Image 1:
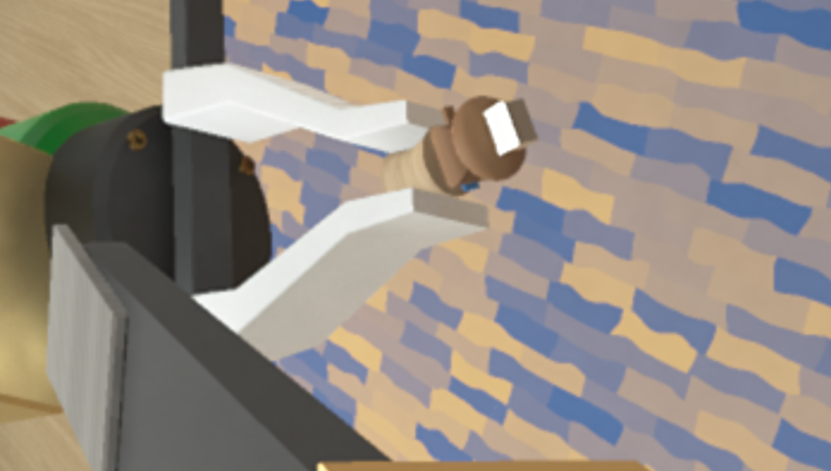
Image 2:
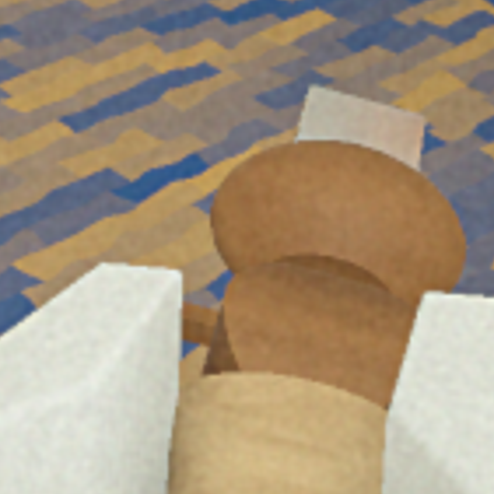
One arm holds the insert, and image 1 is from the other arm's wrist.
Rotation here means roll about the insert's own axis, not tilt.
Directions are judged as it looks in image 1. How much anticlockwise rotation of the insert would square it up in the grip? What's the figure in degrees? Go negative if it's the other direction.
-15.2

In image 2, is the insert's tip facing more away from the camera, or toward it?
away
